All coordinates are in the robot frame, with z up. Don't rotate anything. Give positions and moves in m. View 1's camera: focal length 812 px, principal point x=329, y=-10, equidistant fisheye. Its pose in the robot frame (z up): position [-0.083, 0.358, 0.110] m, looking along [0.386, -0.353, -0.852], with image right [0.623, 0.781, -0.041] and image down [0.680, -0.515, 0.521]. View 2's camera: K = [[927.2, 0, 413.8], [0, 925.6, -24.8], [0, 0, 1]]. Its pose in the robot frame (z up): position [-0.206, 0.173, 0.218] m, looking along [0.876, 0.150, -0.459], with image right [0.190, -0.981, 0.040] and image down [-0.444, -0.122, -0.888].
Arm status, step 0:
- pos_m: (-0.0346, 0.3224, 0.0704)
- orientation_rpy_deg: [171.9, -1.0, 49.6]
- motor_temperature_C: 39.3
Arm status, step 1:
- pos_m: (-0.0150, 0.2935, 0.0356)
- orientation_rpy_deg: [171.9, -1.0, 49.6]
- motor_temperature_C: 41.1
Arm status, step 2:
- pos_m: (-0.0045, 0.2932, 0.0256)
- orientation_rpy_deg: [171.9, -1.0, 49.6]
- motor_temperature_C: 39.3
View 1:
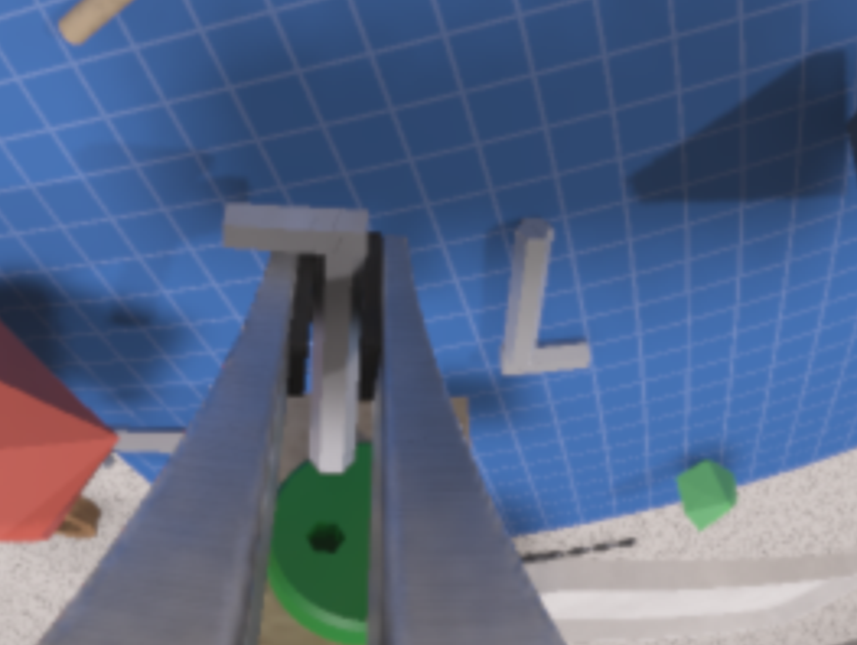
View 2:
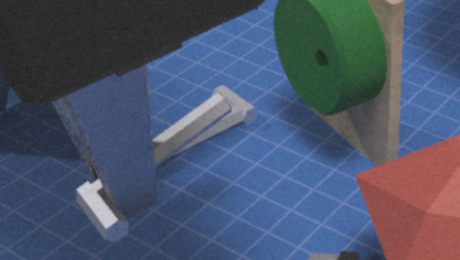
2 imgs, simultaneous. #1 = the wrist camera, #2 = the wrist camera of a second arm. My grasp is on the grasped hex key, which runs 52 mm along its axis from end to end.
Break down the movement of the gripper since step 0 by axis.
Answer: (0.0301, -0.0292, -0.0448)

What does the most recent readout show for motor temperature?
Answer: 39.3 C
